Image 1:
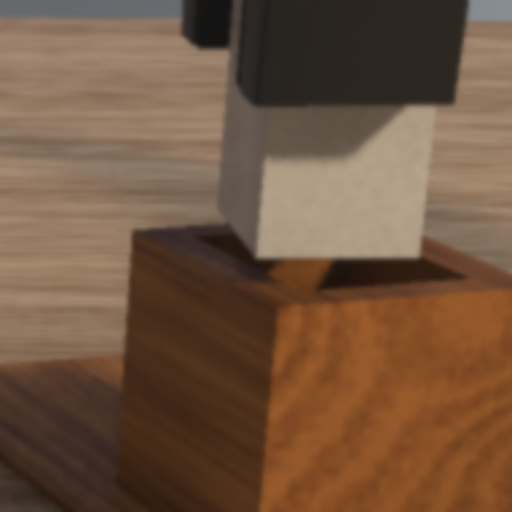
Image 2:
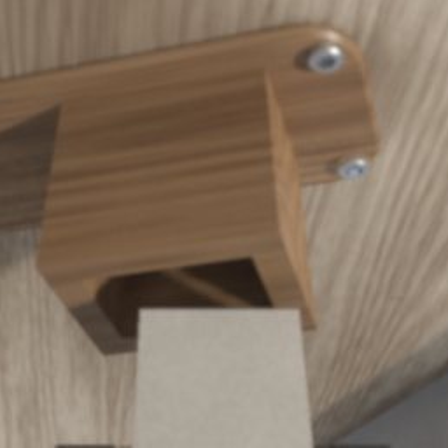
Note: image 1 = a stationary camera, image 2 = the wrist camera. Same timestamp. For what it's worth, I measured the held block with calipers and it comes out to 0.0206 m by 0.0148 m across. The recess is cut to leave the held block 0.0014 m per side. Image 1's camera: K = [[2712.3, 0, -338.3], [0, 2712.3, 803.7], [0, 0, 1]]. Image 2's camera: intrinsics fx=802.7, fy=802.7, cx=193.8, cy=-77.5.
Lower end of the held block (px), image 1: (314, 233)
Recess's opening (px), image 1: (328, 256)
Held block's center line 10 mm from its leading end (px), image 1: (324, 127)
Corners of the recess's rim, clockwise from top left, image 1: (193, 236), (353, 225), (472, 278), (300, 291)
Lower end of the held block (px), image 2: (218, 334)
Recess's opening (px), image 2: (182, 300)
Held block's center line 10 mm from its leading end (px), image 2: (220, 415)
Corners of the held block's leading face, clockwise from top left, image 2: (140, 308), (298, 308), (290, 358), (144, 358)
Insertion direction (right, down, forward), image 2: [0.00, -0.62, 0.78]
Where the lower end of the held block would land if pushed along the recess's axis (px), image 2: (217, 309)
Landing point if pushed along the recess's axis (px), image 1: (310, 268)
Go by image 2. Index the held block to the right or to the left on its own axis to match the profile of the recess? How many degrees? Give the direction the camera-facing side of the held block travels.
15° left
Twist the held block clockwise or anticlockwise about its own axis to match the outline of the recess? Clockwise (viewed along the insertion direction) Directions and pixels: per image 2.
Anticlockwise
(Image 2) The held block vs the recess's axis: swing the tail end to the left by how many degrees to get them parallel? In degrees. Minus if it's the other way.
0
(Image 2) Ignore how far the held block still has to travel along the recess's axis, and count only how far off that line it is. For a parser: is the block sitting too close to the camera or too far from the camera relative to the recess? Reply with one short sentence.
It is too far from the camera.
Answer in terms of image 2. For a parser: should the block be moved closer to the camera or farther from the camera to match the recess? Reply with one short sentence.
It should be moved closer to the camera.
